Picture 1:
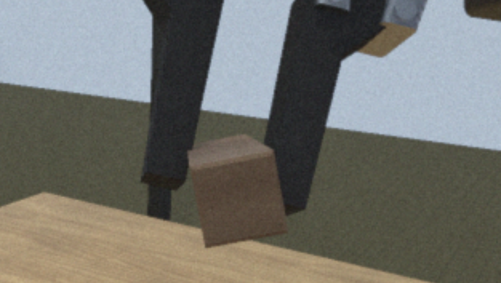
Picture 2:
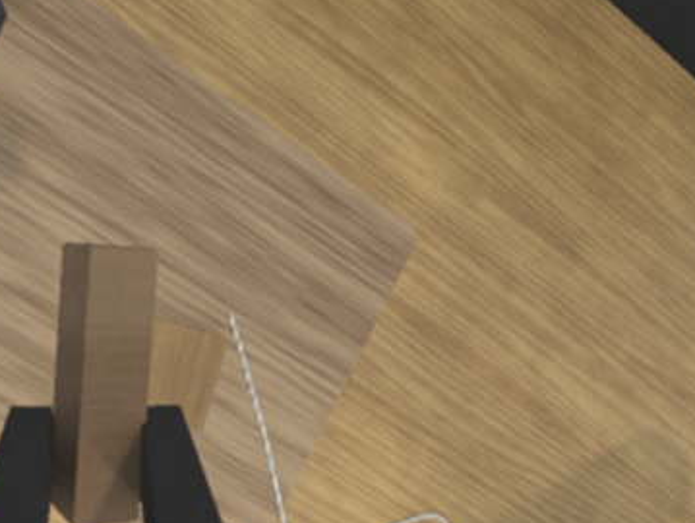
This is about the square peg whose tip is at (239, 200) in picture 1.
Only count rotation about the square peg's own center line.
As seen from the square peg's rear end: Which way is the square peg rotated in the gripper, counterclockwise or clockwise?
Clockwise
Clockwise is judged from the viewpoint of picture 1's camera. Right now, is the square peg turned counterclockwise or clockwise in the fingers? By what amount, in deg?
Counterclockwise, 25°
